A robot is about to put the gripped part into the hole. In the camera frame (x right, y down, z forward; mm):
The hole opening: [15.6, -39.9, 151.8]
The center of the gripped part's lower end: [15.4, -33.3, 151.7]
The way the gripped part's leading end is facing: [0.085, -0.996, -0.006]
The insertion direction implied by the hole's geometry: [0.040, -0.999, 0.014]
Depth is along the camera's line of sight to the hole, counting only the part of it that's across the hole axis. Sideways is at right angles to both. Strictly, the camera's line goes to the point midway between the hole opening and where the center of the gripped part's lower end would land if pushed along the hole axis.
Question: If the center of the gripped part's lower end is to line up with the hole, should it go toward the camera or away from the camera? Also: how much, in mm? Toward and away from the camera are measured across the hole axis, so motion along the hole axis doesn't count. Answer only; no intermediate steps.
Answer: 0.0 mm

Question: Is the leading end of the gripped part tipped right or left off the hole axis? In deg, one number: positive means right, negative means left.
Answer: 2.6

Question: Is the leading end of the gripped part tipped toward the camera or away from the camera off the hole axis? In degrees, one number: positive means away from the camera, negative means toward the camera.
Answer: -0.9
